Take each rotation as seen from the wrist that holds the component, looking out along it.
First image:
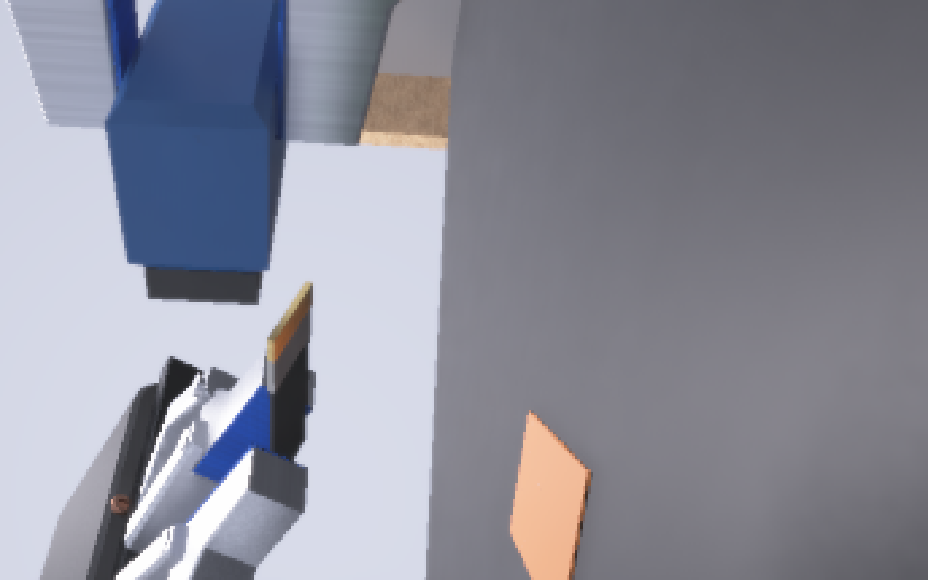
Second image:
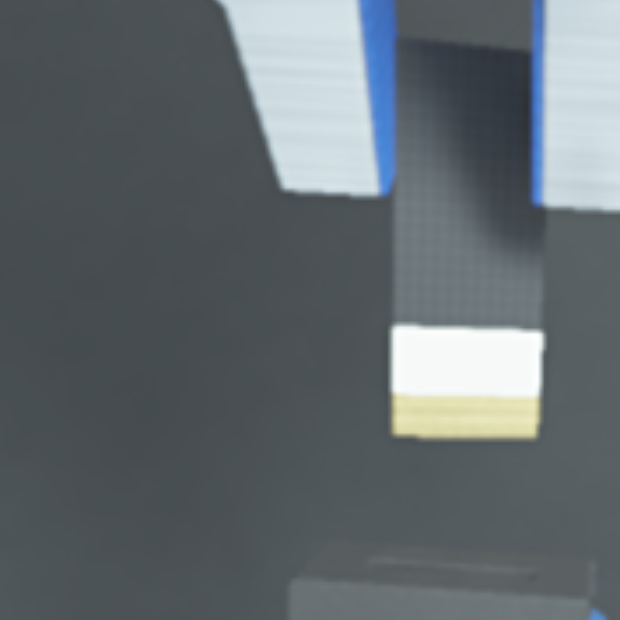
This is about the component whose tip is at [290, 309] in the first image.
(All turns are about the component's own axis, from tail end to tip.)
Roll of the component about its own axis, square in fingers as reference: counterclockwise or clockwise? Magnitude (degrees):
Counterclockwise, 19 degrees
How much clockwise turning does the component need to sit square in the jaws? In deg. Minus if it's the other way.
+19
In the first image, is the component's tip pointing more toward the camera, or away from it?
Toward
